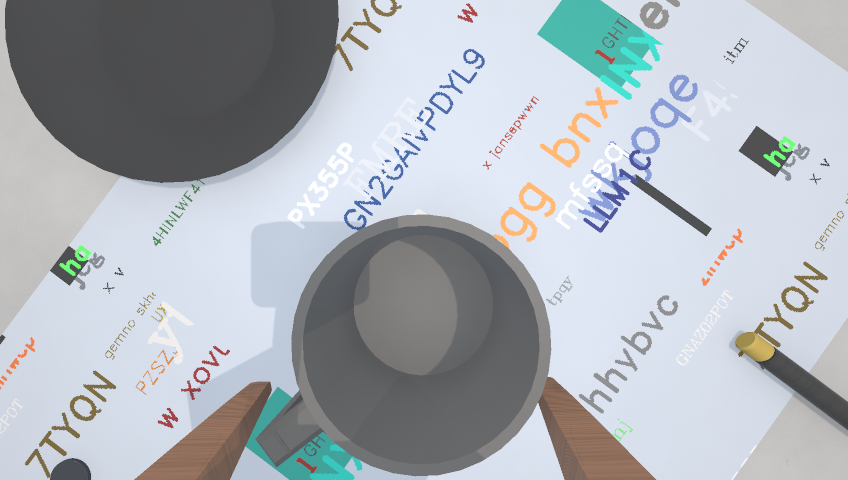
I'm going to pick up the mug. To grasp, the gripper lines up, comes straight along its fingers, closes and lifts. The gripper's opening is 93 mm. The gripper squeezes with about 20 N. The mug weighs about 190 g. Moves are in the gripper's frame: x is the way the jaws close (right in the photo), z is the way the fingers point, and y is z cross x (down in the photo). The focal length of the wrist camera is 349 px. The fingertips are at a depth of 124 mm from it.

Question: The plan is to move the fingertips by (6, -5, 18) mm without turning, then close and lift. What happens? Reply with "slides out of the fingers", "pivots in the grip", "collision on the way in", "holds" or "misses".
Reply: holds
